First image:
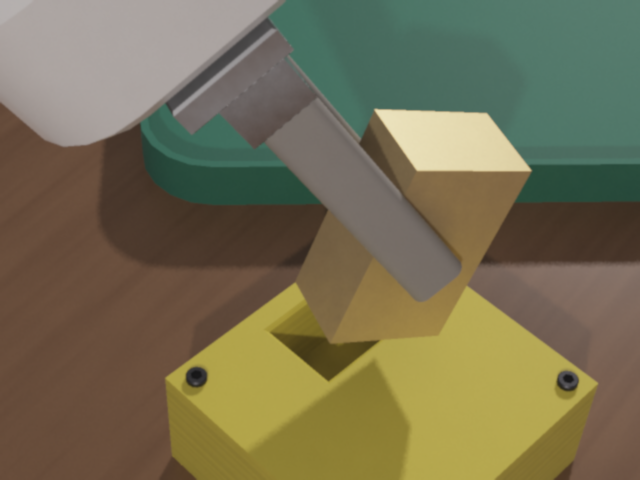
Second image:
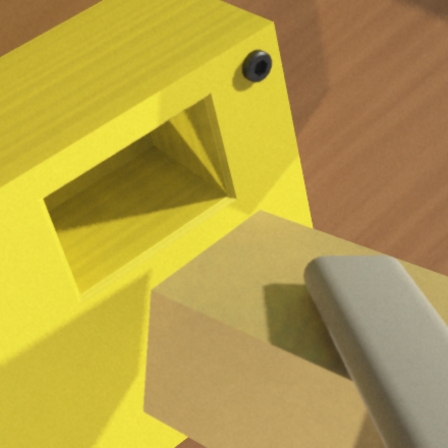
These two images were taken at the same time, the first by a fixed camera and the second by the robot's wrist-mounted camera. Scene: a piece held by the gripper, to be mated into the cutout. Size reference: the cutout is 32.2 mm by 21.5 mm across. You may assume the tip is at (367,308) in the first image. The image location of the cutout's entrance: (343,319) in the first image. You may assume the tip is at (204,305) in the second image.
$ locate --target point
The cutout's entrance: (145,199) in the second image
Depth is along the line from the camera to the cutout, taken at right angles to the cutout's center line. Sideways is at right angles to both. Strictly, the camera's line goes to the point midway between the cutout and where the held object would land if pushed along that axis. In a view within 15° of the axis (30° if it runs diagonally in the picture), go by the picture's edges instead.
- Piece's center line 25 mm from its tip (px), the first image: (406,232)
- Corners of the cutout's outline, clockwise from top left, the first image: (268,329), (356,264), (415,310), (328,379)
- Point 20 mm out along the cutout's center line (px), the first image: (346,269)
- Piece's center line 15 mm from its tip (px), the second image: (293,344)
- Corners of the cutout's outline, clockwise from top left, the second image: (45,201), (207,100), (231,198), (83,297)
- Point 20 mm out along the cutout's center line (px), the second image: (222,259)
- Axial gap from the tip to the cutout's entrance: 16.3 mm
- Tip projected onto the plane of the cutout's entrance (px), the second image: (144,253)
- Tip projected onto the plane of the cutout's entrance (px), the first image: (363,349)
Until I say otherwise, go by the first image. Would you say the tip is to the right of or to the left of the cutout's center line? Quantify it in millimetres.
5.8 mm right
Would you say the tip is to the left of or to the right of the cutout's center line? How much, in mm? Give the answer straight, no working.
5.8 mm right
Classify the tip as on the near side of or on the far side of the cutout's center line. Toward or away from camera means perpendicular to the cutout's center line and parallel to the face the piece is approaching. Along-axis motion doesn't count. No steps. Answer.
Near side
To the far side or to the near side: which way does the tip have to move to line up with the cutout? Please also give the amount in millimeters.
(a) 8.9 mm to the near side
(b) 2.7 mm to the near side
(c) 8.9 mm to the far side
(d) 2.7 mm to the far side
c
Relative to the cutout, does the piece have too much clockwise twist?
Yes.
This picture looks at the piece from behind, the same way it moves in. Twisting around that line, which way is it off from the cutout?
Clockwise.
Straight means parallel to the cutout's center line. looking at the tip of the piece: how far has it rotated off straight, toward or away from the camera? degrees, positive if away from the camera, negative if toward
-11°
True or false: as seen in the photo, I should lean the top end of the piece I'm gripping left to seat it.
True
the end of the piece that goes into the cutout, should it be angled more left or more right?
right
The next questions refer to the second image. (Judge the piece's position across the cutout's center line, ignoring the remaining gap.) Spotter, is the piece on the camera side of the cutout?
No
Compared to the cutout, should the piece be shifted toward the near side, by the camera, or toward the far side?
Toward the near side, 8.0 mm.
